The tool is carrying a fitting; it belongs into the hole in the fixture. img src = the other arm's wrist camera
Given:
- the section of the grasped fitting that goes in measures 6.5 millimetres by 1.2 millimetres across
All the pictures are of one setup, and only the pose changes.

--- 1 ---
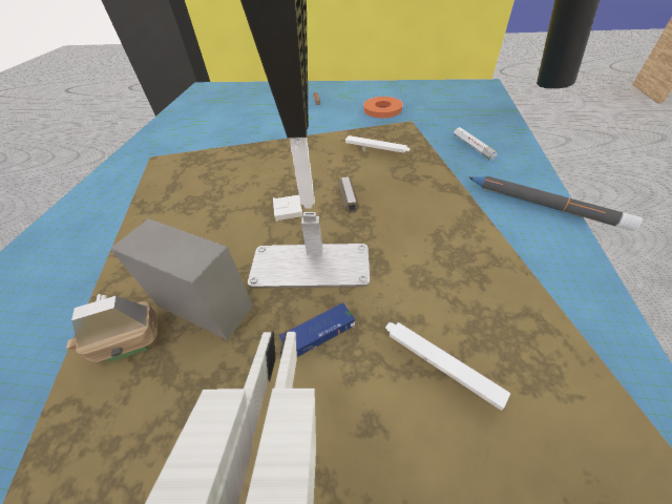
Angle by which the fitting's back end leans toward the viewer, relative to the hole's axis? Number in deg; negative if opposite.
0
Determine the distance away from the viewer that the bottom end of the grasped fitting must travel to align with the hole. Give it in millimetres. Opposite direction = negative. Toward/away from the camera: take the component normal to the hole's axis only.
0.0
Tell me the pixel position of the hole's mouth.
(309, 213)
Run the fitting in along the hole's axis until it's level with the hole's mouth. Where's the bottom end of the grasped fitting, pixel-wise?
(309, 213)

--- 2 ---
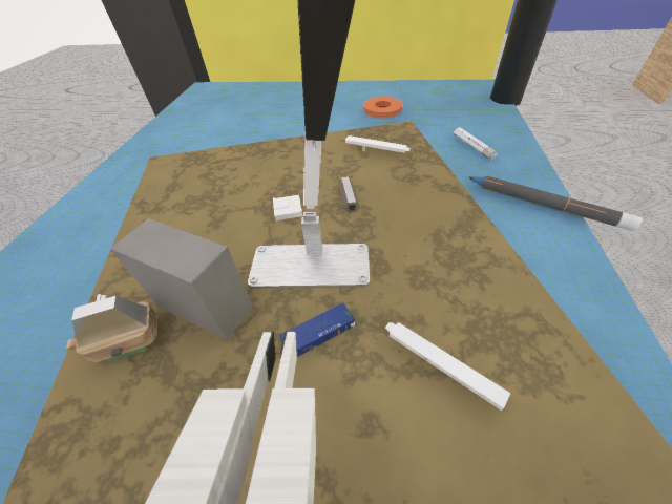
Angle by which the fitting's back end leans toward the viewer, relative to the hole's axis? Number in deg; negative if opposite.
+2
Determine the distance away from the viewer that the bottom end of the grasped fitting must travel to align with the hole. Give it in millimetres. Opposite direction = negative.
+0.2
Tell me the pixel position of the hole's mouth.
(309, 213)
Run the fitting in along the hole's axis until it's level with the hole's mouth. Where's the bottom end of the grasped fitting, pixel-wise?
(310, 213)

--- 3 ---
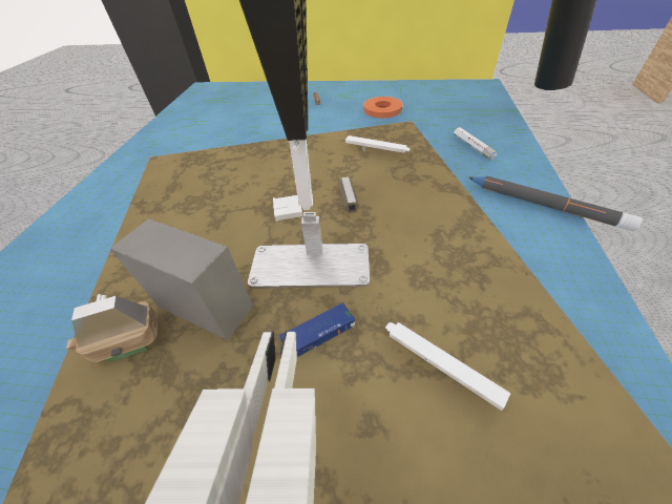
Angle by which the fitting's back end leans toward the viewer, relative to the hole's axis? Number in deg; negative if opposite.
-1
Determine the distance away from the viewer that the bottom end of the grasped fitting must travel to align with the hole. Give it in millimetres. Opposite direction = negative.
-2.2
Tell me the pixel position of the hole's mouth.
(309, 213)
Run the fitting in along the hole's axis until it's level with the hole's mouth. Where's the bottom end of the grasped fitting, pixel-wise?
(307, 212)

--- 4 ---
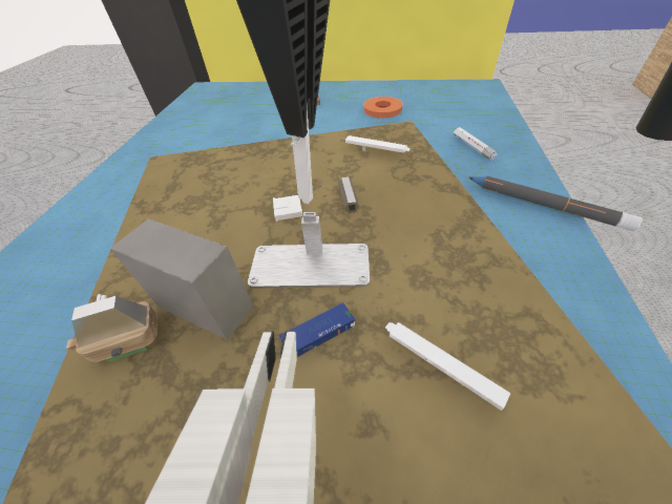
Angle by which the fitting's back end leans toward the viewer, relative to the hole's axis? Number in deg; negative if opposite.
+3
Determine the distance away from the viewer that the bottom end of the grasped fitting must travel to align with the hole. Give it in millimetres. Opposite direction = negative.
-7.0
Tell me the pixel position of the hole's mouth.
(309, 213)
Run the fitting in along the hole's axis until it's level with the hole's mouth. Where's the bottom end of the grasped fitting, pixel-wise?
(306, 208)

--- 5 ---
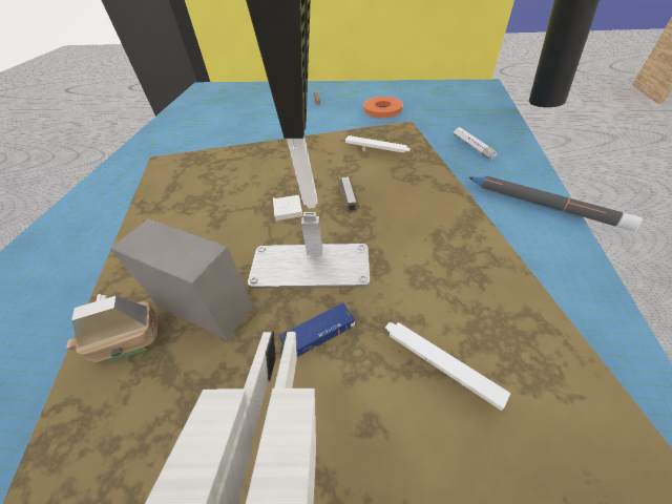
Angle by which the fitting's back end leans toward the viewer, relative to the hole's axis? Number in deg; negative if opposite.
+1
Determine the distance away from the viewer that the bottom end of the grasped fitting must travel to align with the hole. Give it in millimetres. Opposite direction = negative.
+2.5
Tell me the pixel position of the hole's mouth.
(309, 213)
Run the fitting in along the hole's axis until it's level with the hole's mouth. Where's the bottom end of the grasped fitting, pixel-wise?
(312, 215)

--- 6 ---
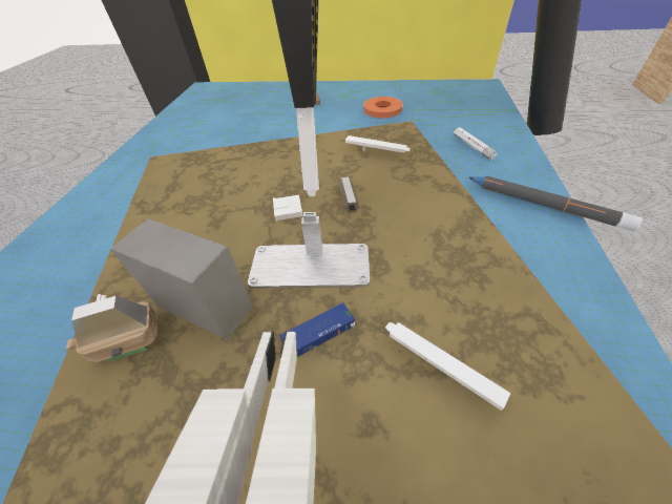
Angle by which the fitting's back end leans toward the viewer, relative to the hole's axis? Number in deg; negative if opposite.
-15
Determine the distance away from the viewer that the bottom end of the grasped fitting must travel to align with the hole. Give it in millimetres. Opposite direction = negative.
+0.7
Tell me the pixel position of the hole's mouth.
(309, 213)
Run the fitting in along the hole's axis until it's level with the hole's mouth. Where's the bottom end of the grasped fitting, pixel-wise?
(314, 213)

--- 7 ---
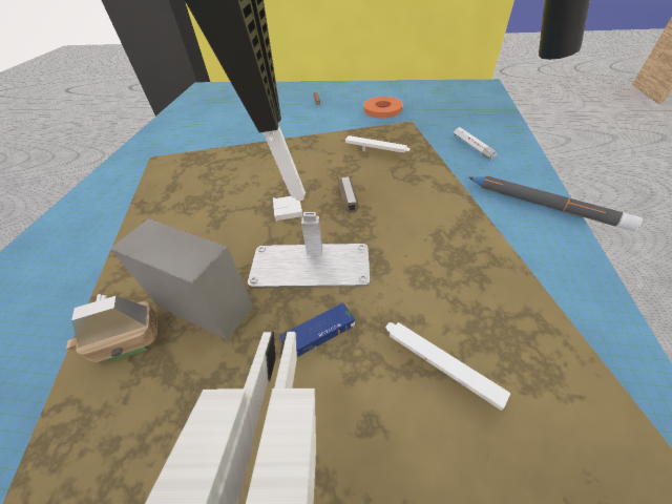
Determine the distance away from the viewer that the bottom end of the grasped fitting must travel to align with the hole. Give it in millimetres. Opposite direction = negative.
-4.7
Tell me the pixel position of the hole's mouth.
(309, 213)
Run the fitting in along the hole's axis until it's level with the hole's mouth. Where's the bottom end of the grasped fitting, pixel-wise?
(302, 211)

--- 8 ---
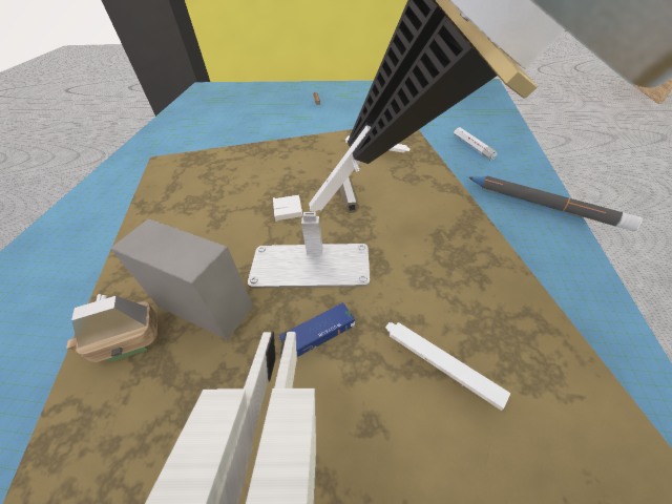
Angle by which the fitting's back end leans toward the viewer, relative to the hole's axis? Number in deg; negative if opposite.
+10
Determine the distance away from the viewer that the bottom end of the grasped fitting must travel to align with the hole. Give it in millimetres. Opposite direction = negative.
+0.5
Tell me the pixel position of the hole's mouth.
(309, 213)
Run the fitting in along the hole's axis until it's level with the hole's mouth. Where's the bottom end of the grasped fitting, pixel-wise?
(312, 213)
